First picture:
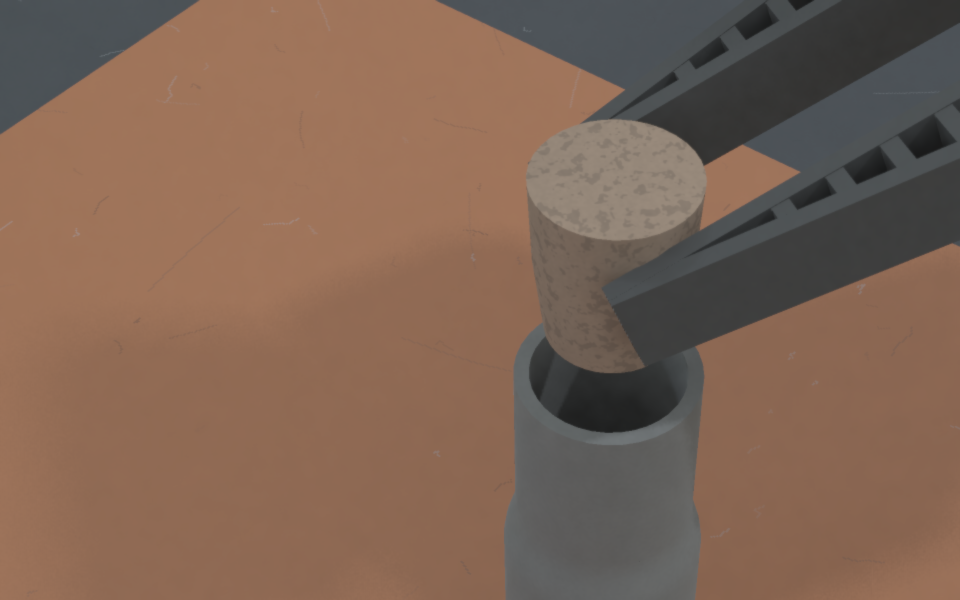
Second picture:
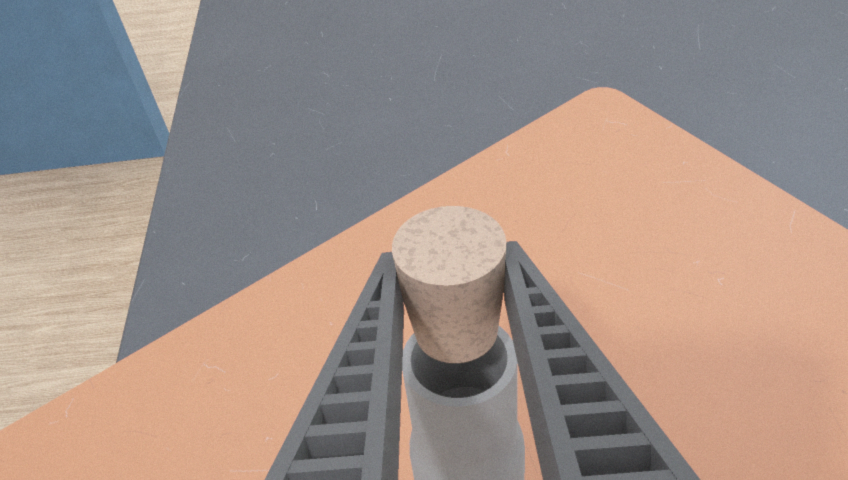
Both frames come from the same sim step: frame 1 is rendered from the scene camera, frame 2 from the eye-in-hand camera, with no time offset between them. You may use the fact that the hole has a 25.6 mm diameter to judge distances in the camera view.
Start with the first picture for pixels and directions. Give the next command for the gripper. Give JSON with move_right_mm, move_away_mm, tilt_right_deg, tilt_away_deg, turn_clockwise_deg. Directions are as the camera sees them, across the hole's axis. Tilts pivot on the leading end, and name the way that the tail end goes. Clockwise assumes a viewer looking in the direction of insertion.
{"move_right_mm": 0.0, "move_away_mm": 0.0, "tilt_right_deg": 0, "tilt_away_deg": 0, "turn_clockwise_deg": 0}
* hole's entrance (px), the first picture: [608, 371]
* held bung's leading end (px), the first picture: [610, 323]
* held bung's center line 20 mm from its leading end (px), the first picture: [614, 230]
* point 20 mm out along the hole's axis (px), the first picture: [611, 283]
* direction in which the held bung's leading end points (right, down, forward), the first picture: [0.02, 0.70, 0.71]
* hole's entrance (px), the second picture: [458, 357]
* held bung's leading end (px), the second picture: [456, 330]
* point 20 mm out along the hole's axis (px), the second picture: [454, 307]
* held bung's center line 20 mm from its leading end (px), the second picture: [451, 275]
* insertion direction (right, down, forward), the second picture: [0.09, 0.72, 0.68]
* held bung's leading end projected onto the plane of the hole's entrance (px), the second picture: [458, 357]
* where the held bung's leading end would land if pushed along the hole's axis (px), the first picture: [608, 371]
